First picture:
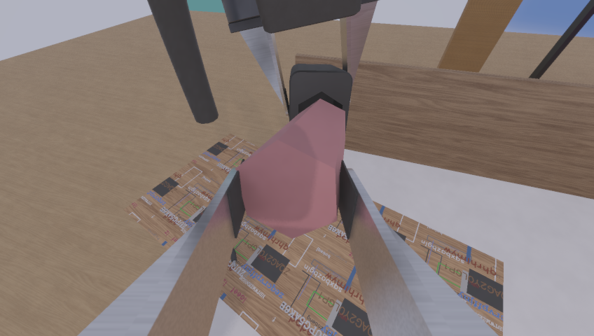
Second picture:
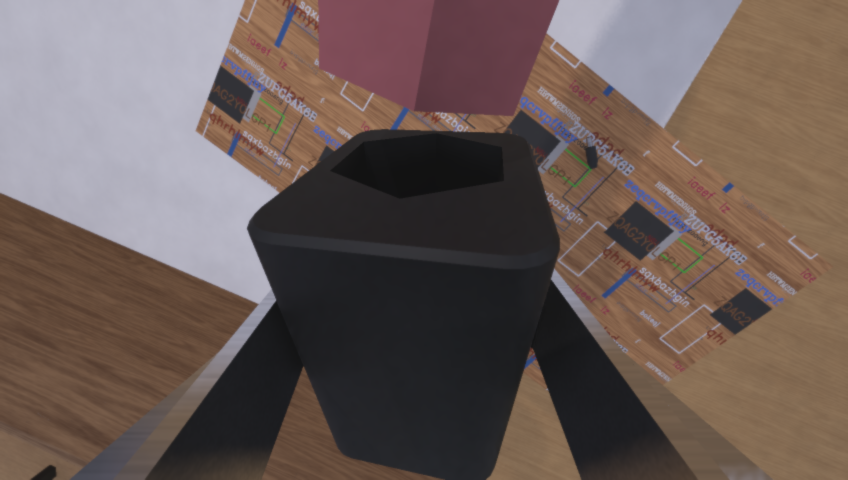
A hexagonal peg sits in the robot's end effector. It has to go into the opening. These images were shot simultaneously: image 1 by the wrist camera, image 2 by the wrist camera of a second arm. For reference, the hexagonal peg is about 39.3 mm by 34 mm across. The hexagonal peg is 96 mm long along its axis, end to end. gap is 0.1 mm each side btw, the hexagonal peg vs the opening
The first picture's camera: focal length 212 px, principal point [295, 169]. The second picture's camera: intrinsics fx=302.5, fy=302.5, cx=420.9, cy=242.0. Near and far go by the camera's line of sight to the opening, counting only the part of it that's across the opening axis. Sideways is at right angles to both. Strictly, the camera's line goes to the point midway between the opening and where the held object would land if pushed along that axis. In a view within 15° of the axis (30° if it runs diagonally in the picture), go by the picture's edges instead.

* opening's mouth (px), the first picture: [319, 117]
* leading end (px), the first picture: [321, 126]
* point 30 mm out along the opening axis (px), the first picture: [324, 130]
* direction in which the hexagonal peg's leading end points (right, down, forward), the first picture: [0.24, -0.42, 0.87]
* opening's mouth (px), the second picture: [422, 158]
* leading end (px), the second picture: [422, 79]
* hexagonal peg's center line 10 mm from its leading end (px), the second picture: [434, 17]
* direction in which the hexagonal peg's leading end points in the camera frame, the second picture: [-0.20, 0.74, 0.65]
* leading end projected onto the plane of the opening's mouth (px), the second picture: [423, 154]
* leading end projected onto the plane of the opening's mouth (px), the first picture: [319, 120]
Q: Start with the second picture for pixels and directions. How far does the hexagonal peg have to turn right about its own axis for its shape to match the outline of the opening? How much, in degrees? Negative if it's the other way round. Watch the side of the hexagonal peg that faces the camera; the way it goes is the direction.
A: -8
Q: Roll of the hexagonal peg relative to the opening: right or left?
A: right
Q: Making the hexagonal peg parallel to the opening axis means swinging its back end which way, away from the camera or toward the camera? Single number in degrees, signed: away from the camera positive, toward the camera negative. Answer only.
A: 6
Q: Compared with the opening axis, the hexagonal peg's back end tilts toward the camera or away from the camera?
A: toward
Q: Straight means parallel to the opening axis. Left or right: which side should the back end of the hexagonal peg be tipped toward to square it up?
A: Left
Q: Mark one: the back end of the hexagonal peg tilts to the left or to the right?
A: right
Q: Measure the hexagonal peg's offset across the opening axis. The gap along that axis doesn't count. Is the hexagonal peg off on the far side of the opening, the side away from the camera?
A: Yes
